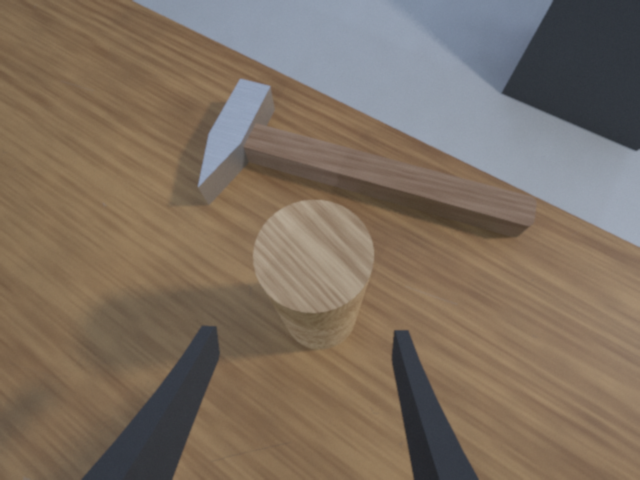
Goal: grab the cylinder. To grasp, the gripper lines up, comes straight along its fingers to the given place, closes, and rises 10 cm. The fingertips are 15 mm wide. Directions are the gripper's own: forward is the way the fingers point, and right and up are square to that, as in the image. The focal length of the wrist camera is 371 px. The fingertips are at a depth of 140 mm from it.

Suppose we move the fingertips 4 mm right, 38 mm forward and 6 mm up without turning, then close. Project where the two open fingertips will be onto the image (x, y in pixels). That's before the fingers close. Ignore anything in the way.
(249, 278) and (390, 280)

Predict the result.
It's held firmly, and lifts cleanly.

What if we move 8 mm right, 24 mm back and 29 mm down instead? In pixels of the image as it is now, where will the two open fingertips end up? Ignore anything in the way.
(230, 452) and (421, 458)

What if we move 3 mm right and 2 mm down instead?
(227, 344) and (401, 348)

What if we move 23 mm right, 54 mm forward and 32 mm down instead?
(295, 327) and (417, 329)

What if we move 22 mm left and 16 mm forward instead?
(178, 314) and (334, 317)

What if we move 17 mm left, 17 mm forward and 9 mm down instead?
(192, 332) and (344, 336)

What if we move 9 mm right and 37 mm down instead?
(249, 413) and (408, 417)

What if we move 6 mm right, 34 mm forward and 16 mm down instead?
(254, 323) and (392, 326)

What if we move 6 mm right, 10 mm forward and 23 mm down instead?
(245, 371) and (400, 375)
